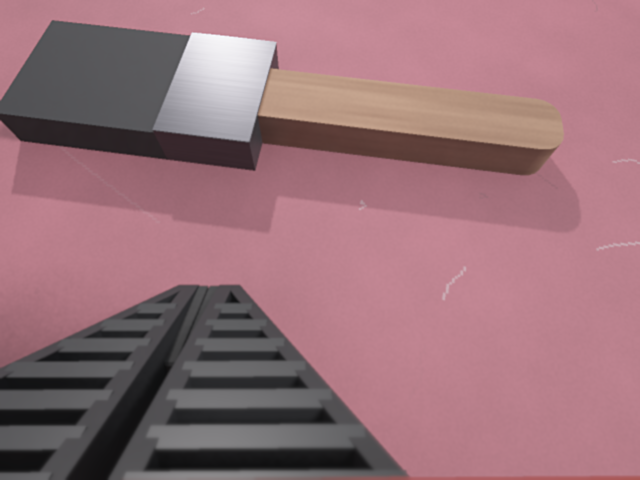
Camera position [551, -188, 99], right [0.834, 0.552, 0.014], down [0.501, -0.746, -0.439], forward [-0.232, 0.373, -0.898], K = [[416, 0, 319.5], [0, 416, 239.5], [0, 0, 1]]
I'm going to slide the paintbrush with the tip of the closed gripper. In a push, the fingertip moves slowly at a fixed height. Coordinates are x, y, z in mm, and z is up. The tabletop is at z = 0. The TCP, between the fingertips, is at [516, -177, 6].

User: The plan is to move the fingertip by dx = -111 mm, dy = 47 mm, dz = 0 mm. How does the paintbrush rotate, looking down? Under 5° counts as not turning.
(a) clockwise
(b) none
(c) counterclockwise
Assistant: a

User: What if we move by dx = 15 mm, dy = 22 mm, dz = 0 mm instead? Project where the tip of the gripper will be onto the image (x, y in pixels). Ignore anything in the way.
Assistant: [318, 269]

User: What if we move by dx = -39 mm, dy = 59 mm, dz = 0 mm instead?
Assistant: [239, 82]
